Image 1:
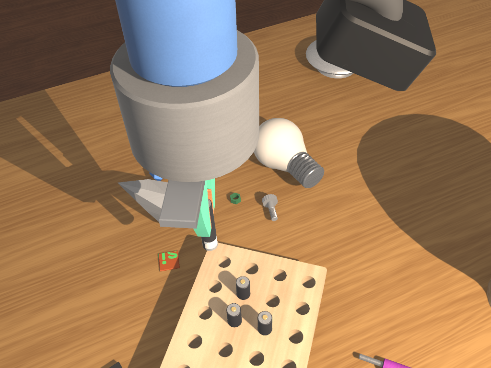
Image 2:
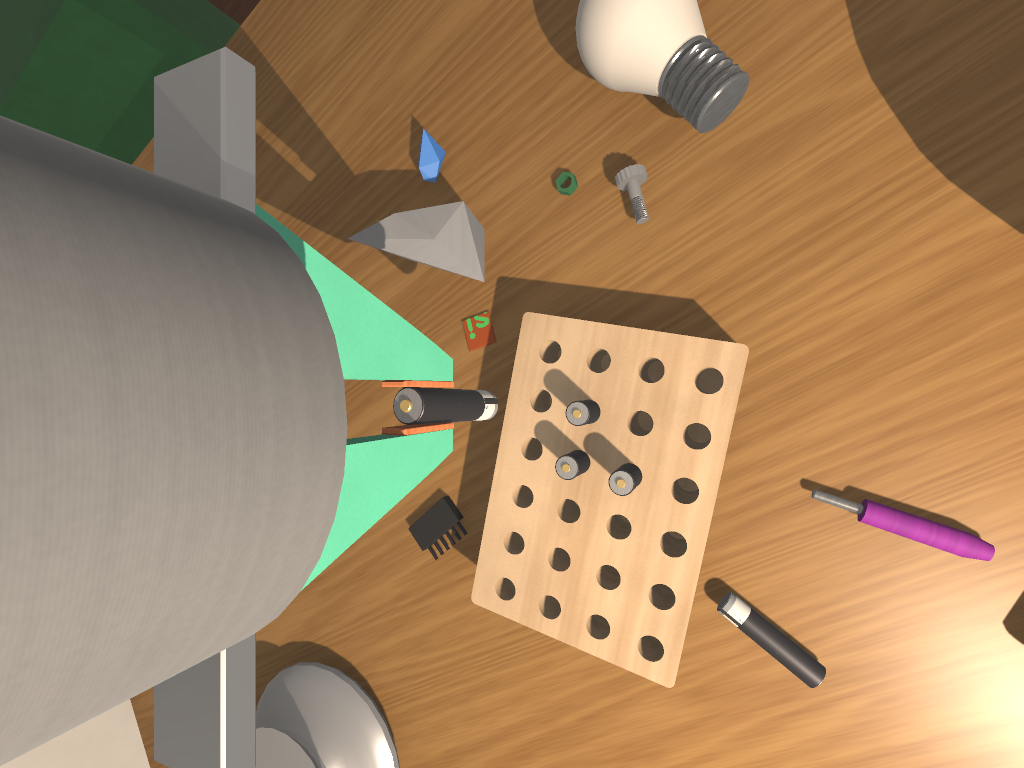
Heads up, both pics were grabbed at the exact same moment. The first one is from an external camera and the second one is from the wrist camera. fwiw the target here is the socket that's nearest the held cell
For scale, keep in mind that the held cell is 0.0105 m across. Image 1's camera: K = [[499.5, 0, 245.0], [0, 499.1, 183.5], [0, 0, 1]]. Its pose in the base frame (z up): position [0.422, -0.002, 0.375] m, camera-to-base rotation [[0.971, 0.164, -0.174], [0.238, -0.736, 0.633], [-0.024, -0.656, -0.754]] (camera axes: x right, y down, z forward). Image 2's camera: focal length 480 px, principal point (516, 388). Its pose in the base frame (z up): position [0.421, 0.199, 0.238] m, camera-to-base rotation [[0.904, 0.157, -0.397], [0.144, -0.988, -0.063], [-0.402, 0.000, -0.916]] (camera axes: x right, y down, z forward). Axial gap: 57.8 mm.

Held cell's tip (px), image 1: (210, 244)
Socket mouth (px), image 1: (214, 286)
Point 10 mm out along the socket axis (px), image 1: (214, 279)
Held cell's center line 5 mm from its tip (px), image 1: (209, 240)
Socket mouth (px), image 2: (540, 400)
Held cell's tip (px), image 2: (485, 405)
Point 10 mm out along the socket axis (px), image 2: (533, 401)
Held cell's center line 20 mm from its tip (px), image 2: (455, 405)
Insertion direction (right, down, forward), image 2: [0.40, 0.00, 0.92]
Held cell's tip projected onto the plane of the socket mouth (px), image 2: (542, 401)
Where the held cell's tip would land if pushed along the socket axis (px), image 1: (216, 286)
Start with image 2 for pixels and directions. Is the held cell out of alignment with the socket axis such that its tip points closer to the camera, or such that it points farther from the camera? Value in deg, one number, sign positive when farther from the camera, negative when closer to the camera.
-1
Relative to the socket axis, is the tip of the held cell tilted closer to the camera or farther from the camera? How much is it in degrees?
1° closer
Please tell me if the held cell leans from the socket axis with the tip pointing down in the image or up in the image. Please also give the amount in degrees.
2° down
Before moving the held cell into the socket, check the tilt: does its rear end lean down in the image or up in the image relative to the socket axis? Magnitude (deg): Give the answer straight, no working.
2° up
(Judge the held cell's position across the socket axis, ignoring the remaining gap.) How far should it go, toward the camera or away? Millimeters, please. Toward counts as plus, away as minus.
-0.8 mm
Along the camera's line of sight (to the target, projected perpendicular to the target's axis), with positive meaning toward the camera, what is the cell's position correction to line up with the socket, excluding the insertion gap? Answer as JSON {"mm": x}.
{"mm": -0.8}
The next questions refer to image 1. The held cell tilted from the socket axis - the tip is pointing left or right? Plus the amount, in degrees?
1° right
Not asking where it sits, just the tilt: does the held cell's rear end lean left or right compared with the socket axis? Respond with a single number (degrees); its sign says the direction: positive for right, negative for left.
-1
